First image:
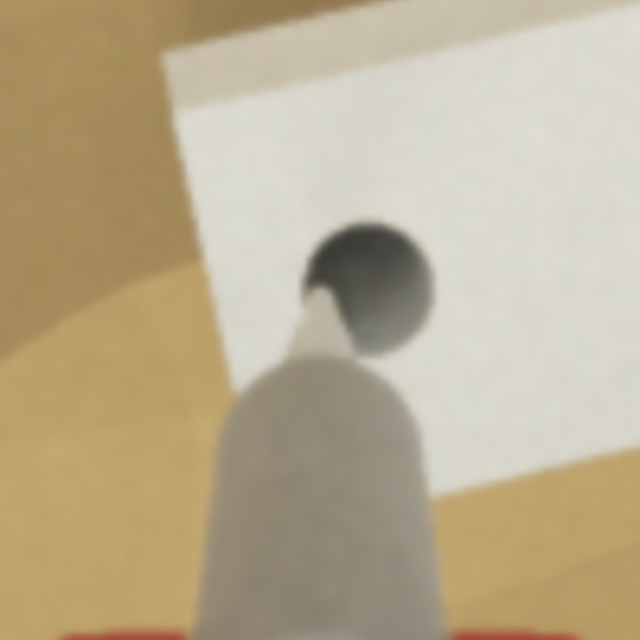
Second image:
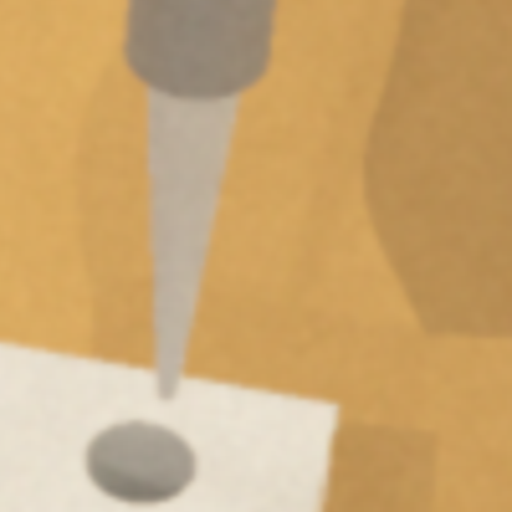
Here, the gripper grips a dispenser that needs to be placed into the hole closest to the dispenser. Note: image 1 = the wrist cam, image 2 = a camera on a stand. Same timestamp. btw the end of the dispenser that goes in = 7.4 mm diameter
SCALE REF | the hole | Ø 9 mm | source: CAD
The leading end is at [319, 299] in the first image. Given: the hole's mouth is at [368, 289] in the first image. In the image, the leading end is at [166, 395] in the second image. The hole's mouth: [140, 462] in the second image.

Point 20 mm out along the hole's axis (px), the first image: [400, 357]
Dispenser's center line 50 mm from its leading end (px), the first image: [319, 559]
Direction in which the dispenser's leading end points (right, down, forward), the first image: [0.00, 0.00, 1.00]
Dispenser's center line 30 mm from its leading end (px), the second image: [192, 99]
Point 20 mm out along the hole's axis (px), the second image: [157, 287]
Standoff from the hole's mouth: 4.6 mm
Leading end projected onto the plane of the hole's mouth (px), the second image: [162, 434]
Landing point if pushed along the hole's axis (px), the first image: [314, 284]
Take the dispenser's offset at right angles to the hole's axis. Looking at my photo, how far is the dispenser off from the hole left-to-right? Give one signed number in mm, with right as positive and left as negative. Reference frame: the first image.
-3.6 mm
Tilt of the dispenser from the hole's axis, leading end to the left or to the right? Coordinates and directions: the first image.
Right
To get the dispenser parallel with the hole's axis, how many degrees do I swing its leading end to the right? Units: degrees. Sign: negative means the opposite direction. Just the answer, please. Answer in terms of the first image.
-4
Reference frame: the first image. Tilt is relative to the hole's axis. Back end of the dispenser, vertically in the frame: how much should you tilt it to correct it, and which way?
2°, up
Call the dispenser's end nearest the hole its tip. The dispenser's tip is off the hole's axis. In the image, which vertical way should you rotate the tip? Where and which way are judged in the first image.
Down
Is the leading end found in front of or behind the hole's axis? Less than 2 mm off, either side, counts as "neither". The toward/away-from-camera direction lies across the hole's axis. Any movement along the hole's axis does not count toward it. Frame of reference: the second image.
Behind
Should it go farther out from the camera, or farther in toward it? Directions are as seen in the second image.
Farther in toward the camera, 3.2 mm.
